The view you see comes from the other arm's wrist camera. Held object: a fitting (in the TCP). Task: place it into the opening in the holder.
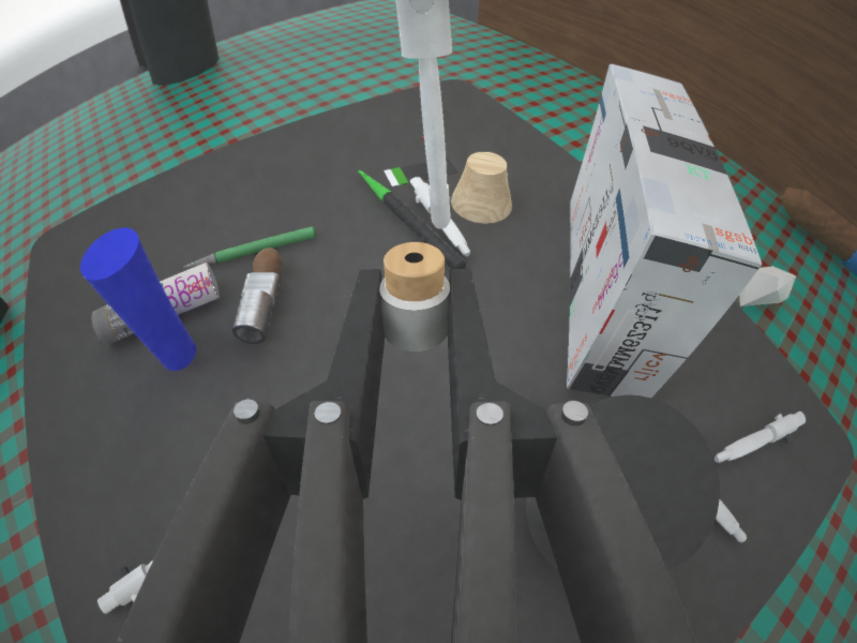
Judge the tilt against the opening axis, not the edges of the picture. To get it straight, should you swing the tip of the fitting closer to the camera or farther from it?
closer

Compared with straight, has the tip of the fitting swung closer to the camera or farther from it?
farther

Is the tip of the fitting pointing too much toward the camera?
No

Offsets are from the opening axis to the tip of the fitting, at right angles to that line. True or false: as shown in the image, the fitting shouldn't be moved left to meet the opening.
False

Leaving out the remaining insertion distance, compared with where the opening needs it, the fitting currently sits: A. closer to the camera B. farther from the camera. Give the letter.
A

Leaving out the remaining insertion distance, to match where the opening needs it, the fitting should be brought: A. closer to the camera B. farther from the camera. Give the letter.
B

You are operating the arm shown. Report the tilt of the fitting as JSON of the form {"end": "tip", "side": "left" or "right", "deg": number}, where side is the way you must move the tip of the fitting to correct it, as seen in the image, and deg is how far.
{"end": "tip", "side": "left", "deg": 4.7}
